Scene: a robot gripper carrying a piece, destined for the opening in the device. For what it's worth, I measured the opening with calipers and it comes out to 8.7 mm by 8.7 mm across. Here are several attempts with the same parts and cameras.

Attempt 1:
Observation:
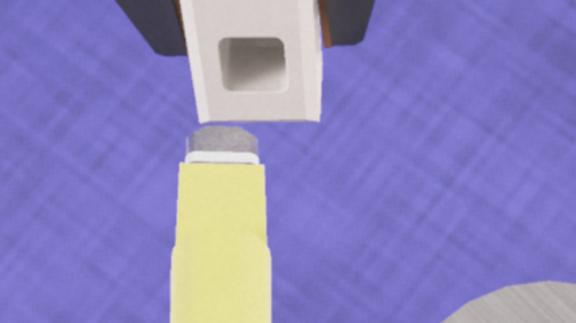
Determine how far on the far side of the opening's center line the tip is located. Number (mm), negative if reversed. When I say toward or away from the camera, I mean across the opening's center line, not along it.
0
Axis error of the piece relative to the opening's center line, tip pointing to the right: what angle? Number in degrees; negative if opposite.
-5
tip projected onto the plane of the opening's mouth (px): [233, 60]

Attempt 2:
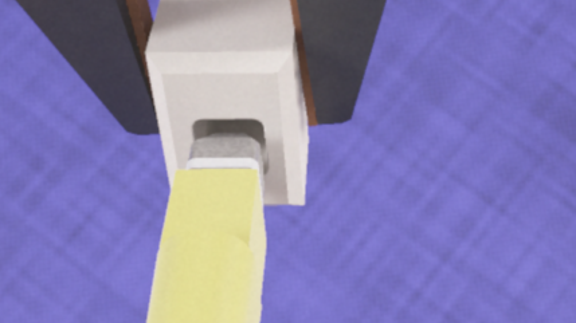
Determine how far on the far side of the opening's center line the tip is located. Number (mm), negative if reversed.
0
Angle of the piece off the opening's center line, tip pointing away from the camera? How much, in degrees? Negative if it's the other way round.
0
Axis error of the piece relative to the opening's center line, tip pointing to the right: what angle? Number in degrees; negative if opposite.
0
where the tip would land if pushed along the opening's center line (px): [231, 148]

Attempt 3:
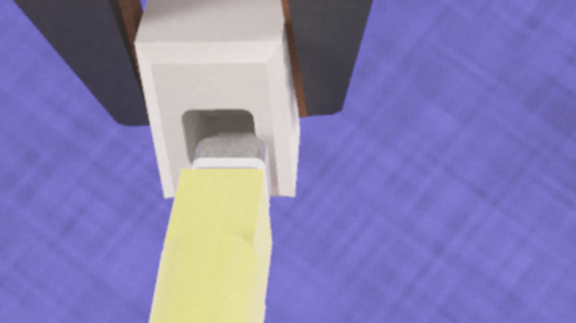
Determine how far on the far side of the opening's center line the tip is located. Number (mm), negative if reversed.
0
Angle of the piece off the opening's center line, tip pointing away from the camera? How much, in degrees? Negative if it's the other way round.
0
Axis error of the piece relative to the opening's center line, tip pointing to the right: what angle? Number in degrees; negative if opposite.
1
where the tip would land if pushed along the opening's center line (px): [238, 144]

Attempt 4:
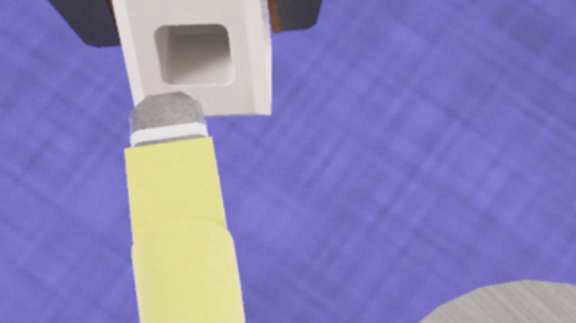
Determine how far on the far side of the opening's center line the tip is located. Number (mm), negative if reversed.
3
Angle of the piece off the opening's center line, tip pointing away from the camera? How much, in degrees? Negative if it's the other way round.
-5
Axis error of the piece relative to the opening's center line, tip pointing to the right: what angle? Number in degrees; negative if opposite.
-9
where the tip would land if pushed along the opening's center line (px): [171, 72]
